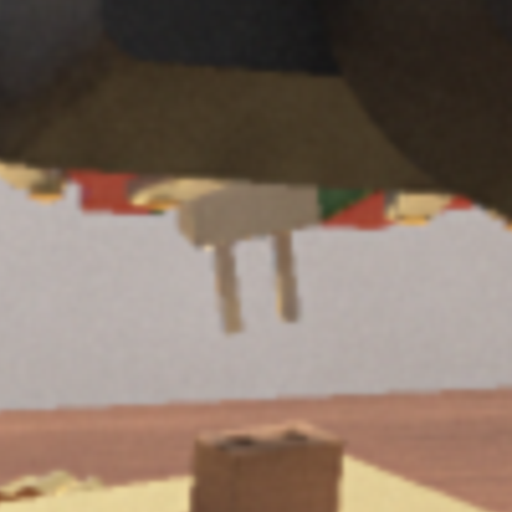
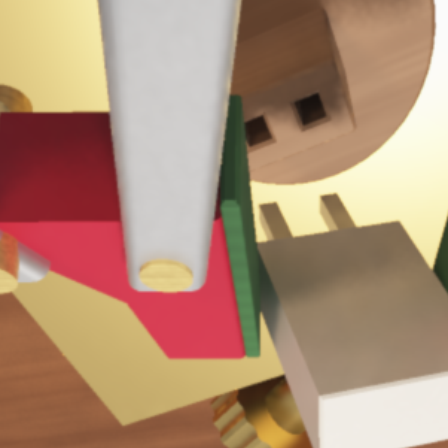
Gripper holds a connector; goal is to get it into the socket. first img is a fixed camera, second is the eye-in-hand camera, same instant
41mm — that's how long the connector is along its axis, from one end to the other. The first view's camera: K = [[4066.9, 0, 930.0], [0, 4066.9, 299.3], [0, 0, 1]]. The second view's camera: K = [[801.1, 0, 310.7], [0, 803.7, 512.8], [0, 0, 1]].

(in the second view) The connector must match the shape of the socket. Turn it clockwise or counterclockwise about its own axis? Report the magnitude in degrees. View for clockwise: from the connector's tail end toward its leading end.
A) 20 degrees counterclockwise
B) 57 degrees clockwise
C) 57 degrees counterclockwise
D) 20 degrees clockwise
A
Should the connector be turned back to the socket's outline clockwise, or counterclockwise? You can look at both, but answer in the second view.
counterclockwise
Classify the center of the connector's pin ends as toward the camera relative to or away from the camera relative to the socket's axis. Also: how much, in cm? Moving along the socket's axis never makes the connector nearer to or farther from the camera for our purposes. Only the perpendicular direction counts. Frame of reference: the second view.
0.37 cm away
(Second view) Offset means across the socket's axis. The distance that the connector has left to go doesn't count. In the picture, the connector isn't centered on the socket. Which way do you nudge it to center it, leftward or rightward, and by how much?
Leftward, 0.9 mm
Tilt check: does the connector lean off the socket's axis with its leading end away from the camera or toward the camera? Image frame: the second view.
Away
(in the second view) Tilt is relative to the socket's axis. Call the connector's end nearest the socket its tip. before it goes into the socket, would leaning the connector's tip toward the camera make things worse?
no
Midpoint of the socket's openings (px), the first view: (269, 436)
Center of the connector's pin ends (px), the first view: (260, 325)
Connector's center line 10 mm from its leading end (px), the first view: (252, 255)
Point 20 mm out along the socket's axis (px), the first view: (279, 291)
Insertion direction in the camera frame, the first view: [-0.10, 0.97, 0.21]
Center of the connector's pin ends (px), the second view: (298, 207)
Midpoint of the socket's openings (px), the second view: (283, 122)
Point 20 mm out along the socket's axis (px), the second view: (290, 206)
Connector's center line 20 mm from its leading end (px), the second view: (342, 294)
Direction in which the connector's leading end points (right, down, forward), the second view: [-0.26, -0.73, 0.63]
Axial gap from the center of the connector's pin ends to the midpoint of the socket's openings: 1.45 cm
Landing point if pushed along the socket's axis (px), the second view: (292, 147)
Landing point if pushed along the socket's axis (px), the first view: (253, 429)
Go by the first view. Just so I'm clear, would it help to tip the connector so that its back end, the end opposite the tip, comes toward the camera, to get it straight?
No
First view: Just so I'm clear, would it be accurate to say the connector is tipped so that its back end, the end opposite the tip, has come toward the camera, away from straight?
Yes
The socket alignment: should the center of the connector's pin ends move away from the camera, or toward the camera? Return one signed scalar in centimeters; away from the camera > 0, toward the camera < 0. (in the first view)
-0.31
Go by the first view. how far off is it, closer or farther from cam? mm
farther, 3.1 mm
